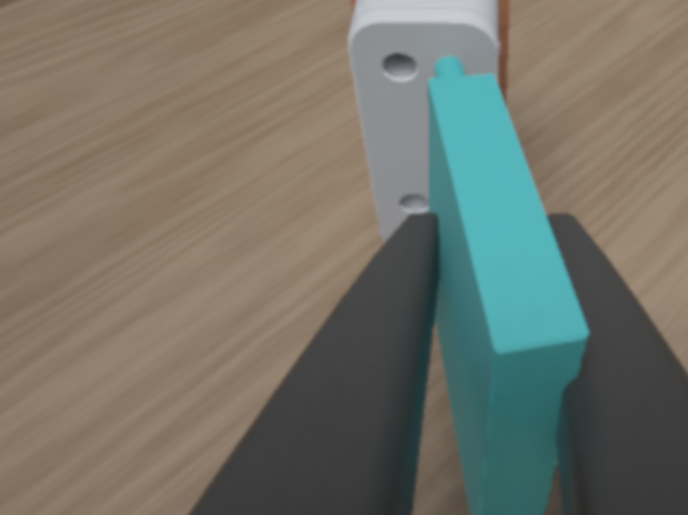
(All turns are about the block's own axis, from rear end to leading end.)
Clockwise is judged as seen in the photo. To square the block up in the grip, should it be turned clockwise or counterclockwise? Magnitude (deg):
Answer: 3° counterclockwise
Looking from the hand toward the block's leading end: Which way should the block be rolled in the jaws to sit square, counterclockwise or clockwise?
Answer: counterclockwise
